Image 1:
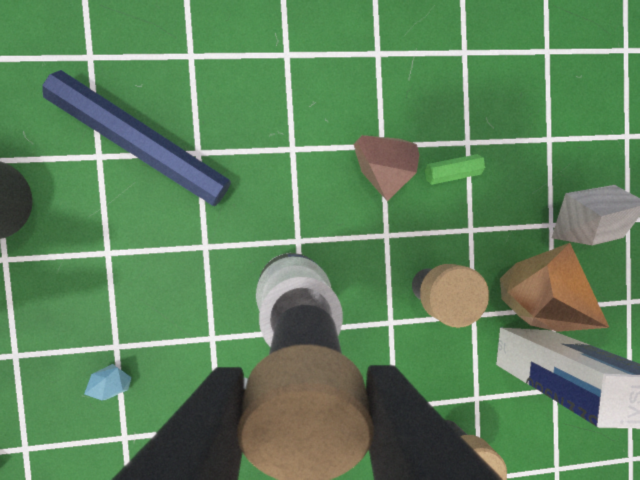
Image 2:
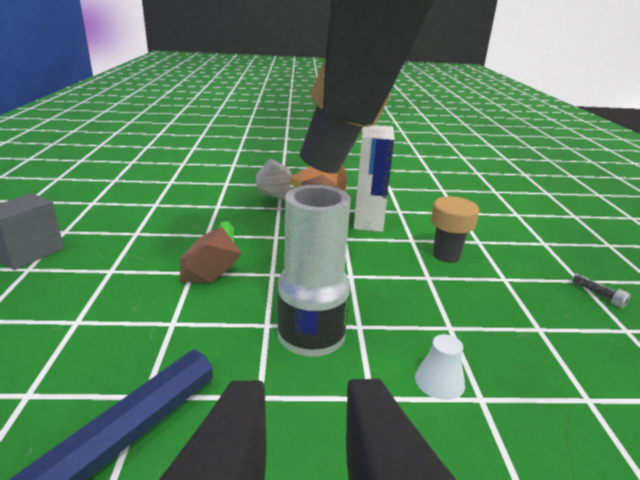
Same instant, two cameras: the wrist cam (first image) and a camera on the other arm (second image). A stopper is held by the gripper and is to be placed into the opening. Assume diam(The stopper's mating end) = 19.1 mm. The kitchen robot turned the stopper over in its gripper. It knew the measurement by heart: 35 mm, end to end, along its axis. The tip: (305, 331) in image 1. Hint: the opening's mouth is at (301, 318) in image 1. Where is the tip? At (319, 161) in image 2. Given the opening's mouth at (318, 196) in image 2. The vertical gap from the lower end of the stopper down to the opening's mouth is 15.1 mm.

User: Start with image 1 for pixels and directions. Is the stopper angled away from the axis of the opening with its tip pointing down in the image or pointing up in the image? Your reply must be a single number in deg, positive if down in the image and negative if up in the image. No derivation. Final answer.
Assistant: -20
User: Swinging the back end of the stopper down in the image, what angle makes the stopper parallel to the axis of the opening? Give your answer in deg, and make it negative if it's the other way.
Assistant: -20
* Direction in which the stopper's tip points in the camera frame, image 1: [-0.03, -0.39, 0.92]
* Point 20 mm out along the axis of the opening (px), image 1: (306, 336)
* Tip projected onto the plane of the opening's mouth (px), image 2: (317, 196)
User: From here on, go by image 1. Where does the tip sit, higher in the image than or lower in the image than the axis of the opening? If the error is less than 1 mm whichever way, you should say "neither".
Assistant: neither
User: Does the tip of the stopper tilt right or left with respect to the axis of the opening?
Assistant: Right
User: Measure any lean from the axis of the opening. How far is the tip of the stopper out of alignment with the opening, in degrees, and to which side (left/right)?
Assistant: 4 degrees, right
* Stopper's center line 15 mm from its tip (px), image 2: (334, 127)
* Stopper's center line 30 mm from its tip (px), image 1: (305, 417)
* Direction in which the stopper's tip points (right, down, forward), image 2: [-0.38, 0.77, 0.51]
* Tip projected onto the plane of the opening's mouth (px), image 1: (301, 318)
